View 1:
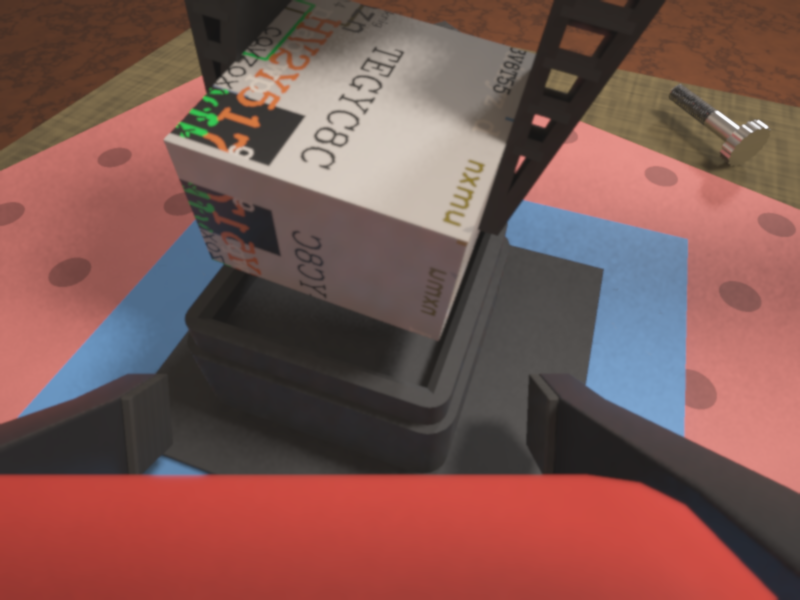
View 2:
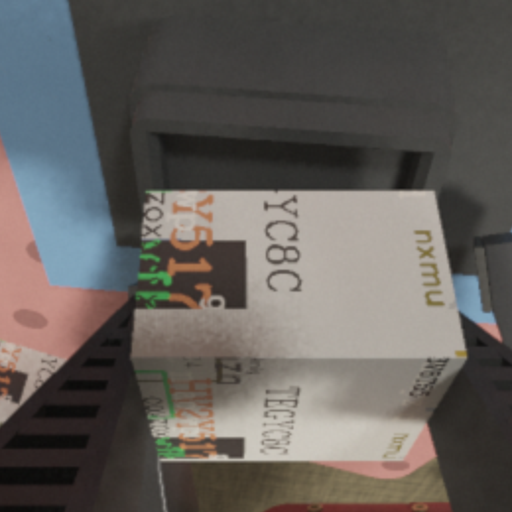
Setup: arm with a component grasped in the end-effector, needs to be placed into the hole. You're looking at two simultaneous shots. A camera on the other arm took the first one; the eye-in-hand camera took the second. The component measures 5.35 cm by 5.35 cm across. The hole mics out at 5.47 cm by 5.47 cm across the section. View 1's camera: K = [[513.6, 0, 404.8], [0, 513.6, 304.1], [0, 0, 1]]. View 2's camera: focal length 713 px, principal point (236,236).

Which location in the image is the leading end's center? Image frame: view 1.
(368,213)

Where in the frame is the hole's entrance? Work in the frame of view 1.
(359,264)

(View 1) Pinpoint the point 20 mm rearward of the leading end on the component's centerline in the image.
(370,149)

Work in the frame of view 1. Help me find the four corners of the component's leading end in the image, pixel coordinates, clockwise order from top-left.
(314,115), (500,174), (438,341), (211,259)

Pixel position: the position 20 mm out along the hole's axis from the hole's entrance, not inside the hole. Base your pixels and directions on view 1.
(355,204)

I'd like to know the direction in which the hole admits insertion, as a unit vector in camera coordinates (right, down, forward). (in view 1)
[-0.02, 0.62, 0.79]

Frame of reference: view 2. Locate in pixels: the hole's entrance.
(281,234)

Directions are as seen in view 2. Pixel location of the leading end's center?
(282,266)

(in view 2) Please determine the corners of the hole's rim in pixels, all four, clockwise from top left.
(156,139), (422,158), (379,309), (173,291)

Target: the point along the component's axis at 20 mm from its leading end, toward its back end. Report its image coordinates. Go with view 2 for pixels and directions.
(286,351)

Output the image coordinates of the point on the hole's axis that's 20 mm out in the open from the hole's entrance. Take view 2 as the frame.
(275,304)

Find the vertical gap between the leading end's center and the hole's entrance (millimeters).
13.4

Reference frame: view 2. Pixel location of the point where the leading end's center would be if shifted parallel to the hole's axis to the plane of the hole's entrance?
(285,220)

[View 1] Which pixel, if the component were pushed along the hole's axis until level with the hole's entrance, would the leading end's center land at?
(370,251)

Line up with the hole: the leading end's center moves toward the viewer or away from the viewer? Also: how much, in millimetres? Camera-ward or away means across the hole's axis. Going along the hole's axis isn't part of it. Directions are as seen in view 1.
4.3 mm toward

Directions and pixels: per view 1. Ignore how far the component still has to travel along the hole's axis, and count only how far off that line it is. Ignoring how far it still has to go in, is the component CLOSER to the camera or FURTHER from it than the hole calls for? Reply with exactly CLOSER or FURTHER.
FURTHER

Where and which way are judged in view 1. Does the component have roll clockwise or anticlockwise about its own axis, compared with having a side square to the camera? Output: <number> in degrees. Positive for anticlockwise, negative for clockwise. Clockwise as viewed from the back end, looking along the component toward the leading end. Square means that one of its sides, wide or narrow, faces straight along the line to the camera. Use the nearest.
-21

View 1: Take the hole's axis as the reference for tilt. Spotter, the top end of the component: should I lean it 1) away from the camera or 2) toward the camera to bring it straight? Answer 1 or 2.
1

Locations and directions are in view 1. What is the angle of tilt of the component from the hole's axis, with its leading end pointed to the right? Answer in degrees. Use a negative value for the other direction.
-3

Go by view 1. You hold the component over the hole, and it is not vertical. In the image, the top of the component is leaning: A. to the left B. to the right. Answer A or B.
B

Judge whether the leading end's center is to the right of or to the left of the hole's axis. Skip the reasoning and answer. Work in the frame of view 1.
right

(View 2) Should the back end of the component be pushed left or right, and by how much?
Left, 6°

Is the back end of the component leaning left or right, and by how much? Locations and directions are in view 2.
Right, 6°

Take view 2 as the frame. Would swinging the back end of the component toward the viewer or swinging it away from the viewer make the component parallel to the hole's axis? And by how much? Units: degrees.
5 degrees toward

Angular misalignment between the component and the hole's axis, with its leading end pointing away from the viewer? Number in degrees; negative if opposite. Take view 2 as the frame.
-5
